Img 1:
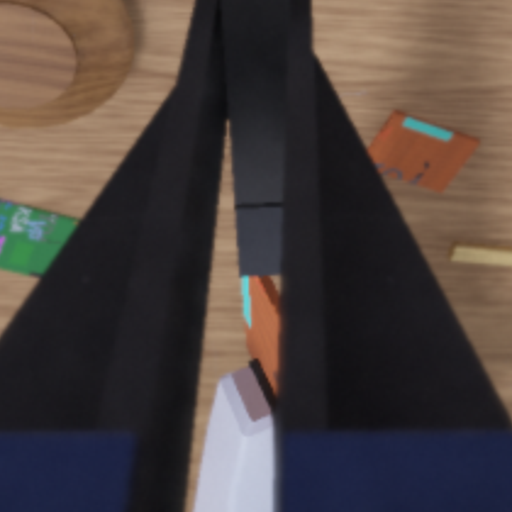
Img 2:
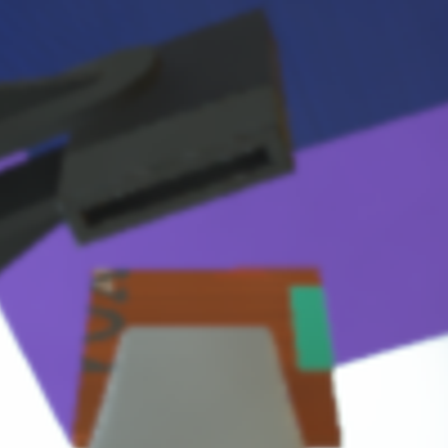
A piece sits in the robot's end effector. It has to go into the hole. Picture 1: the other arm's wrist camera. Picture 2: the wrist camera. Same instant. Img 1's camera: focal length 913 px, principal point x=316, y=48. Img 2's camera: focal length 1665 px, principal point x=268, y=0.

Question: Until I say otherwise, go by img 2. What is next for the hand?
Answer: Roll the piece 21 deg counterclockwise, as seen from its tail end. Shift the piece 3.5 mm left and 2.4 mm to the far side. Then guide it straight in.
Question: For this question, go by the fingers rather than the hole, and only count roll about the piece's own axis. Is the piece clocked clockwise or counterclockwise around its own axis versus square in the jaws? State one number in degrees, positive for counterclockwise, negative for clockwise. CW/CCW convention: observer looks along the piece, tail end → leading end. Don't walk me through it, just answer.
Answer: 0
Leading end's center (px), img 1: x=271, y=292
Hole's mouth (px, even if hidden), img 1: x=262, y=196
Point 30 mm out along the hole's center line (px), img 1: x=267, y=320
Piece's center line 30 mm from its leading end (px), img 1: x=275, y=390
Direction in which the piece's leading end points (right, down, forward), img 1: [0.01, -0.78, -0.62]
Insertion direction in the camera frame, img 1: [0.01, -0.78, -0.62]
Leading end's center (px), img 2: x=206, y=275
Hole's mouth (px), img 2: x=176, y=187
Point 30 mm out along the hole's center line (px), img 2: x=172, y=304
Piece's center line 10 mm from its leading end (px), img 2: x=207, y=321
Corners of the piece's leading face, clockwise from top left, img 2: x=93, y=267, x=319, y=266, x=319, y=284, x=93, y=285
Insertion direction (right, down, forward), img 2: [-0.04, -0.30, 0.95]
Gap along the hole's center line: 28.2 mm
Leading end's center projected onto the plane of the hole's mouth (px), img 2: x=205, y=169
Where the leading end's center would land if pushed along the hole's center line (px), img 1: x=268, y=174
